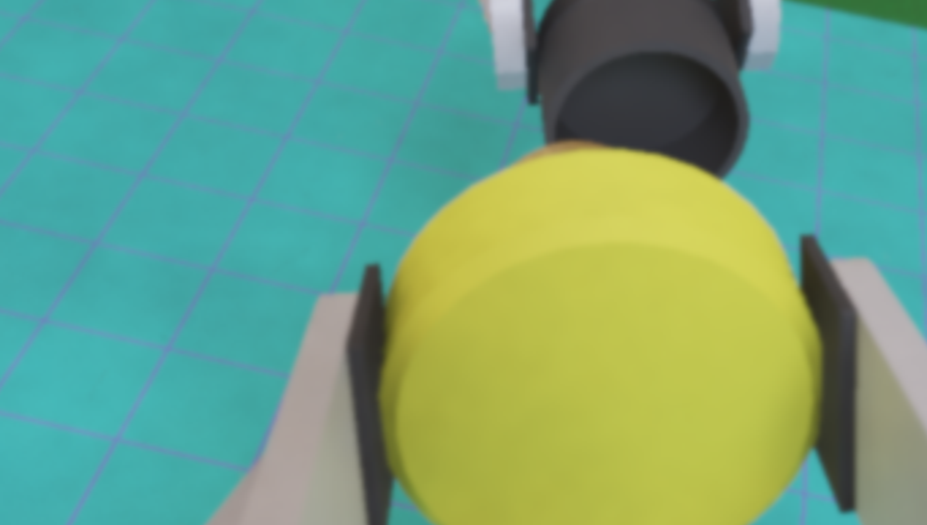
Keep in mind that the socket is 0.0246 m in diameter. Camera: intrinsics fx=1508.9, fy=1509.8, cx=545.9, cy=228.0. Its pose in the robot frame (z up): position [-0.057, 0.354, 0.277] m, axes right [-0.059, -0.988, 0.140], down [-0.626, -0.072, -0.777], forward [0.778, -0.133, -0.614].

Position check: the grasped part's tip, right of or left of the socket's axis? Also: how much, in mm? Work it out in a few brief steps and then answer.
Tip at (571, 213), socket at (647, 131)
Gap along the axis ≈ 11.6 mm
Pushed straight in, it lands at (564, 161)
Its miss has a component of 86.2 px left
Scale that way ≈ 7.52 px/mm
Offset = 86.2 / 7.52 = 11.5 mm
So: Left, 11.5 mm

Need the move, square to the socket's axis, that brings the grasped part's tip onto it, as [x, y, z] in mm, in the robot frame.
[0.1, -10.2, 5.9]

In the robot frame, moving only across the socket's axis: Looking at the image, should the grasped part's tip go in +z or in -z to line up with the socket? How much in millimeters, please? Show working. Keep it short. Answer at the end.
Move right ≈ 11.5 mm, along [0.01, -0.96, 0.29]
Move away from the camera ≈ -2.6 mm, along [-0.02, -0.29, -0.96]
z: 11.5 × 0.29 + -2.6 × -0.96 = 5.8 mm
So: +z, 5.8 mm

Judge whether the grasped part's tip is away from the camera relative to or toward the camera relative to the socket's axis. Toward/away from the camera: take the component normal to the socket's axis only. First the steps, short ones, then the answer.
Tip at (571, 213), socket at (647, 131)
Gap along the axis ≈ 11.6 mm
Pushed straight in, it lands at (564, 161)
Its miss has a component of 16.2 px away from the camera
Scale that way ≈ 6.17 px/mm
Offset = 16.2 / 6.17 = 2.6 mm
So: Away

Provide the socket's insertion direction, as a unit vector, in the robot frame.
[1.00, 0.00, -0.02]

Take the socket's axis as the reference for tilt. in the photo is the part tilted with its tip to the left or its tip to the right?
left

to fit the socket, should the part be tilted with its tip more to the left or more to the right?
right

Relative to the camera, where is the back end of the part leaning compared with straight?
Toward the camera

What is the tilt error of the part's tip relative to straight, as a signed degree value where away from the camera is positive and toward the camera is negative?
+7°

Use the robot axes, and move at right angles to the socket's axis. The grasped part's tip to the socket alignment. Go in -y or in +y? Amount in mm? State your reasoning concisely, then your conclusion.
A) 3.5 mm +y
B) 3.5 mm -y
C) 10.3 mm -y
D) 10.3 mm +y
Move right ≈ 11.5 mm, along [0.01, -0.96, 0.29]
Move away from the camera ≈ -2.6 mm, along [-0.02, -0.29, -0.96]
y: 11.5 × -0.96 + -2.6 × -0.29 = -10.3 mm
So: C

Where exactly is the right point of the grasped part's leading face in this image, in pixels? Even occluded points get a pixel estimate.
(650, 199)

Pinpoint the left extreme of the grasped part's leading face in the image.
(492, 227)

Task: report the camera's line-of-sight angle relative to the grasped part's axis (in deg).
30°

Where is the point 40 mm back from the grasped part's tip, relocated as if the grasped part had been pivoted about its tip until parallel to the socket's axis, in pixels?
(599, 438)

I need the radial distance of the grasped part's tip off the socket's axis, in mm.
11.8 mm
